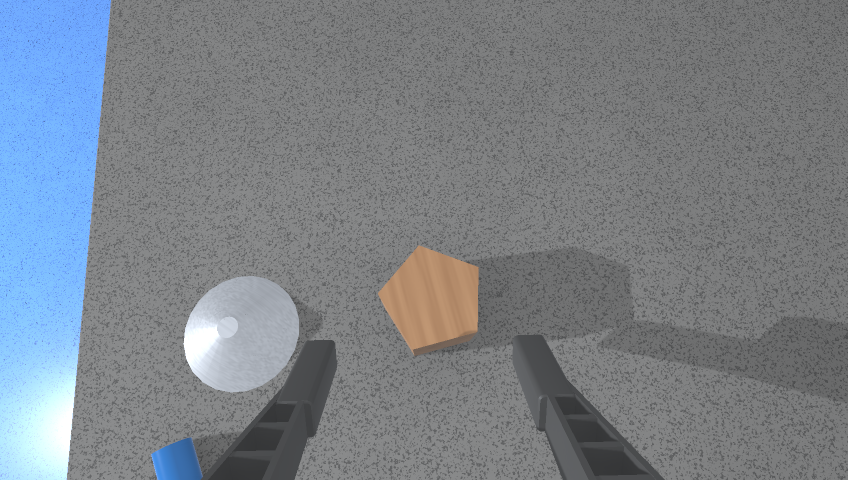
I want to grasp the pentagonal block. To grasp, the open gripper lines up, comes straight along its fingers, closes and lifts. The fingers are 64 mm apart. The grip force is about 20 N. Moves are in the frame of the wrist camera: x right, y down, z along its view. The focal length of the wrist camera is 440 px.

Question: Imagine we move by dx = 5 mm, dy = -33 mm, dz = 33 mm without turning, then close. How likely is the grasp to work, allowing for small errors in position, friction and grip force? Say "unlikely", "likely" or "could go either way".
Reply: unlikely

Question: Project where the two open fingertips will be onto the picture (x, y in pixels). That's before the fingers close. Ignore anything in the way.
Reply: (361, 260) and (507, 256)

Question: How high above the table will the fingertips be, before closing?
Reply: 39 mm

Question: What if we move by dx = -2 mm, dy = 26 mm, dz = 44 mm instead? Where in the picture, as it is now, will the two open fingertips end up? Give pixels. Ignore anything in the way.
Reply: (351, 384) and (489, 381)
